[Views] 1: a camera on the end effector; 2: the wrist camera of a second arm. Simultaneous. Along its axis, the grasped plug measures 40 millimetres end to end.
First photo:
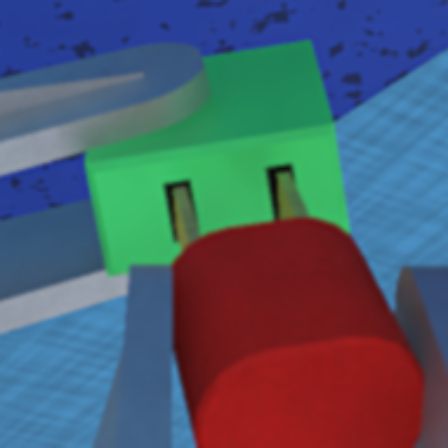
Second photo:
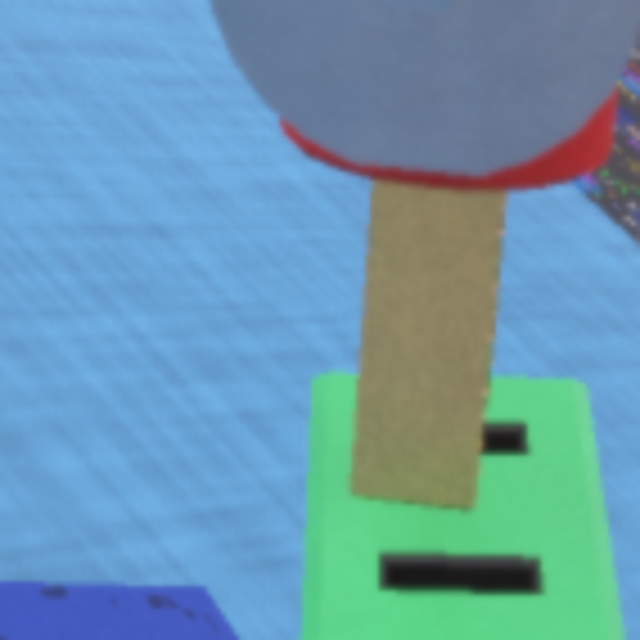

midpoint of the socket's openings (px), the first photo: x=232, y=203
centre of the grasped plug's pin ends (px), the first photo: x=232, y=201
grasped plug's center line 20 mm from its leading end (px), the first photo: x=268, y=297
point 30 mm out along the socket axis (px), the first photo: x=246, y=347
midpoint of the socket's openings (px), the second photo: x=456, y=502
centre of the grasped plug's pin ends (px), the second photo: x=422, y=449
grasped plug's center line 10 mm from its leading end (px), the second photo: x=436, y=269
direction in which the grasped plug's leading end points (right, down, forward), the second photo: [-0.05, 0.97, 0.24]
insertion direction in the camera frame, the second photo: [0.01, 0.93, 0.37]
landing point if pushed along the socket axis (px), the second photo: x=420, y=499
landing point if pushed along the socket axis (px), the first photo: x=231, y=189

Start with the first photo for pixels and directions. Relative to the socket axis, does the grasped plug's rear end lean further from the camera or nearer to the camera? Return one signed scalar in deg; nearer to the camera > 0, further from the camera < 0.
-2

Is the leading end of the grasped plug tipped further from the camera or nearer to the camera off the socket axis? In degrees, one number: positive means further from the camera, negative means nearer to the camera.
-2

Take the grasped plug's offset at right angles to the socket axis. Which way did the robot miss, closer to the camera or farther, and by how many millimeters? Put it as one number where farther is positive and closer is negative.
-1.9 mm

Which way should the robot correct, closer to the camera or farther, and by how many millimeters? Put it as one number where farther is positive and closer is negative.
+1.9 mm

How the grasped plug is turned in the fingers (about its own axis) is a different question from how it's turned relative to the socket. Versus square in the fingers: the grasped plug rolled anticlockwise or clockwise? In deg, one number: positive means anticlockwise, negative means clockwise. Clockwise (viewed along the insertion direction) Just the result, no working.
4

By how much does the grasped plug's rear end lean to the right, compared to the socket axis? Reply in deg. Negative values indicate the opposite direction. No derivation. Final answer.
8

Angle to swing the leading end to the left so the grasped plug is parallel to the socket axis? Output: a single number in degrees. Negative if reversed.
-8

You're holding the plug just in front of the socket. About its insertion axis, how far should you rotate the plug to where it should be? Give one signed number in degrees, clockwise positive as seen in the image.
-6°

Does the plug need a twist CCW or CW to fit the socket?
It needs a 6° twist CCW.

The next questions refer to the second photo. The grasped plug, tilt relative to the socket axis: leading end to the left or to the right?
left

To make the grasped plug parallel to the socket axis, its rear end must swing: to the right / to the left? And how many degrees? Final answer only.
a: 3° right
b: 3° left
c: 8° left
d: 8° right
b
